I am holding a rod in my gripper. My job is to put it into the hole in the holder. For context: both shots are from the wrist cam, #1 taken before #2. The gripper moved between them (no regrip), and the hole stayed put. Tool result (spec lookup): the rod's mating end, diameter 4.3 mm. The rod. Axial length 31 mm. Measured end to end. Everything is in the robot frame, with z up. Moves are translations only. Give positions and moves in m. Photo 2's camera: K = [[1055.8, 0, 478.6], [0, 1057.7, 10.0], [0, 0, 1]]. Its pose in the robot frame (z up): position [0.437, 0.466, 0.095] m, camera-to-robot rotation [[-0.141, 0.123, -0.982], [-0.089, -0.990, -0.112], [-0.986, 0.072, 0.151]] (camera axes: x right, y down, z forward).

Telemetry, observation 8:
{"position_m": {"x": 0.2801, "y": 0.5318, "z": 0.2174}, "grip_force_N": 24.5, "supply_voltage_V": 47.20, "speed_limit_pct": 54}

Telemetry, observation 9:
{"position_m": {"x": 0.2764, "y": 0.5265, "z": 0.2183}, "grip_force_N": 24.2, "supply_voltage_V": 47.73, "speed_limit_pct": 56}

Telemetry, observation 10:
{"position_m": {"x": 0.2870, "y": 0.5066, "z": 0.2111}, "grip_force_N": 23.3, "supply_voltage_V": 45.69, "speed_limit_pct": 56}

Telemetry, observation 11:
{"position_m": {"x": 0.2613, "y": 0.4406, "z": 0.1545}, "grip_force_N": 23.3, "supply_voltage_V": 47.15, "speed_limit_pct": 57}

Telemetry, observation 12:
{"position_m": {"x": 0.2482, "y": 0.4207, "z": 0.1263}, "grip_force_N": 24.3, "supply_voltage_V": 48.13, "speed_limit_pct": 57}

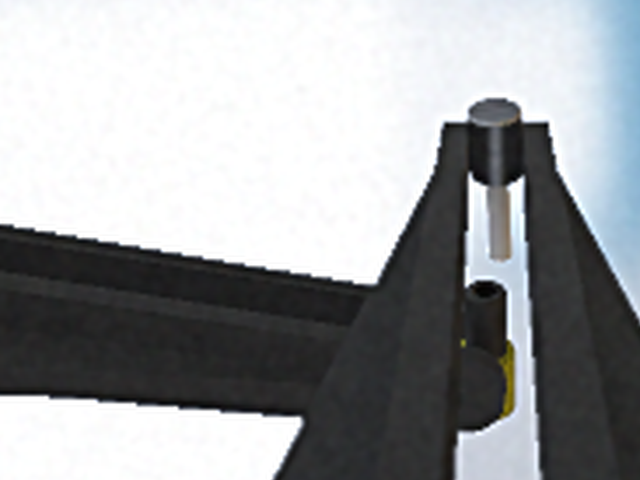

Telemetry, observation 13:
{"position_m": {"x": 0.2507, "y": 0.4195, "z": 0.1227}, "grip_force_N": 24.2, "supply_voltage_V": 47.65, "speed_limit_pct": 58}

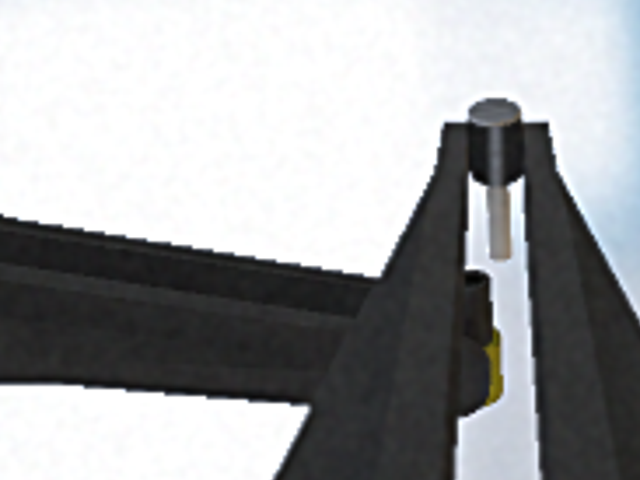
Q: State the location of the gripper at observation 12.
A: {"x": 0.2482, "y": 0.4207, "z": 0.1263}
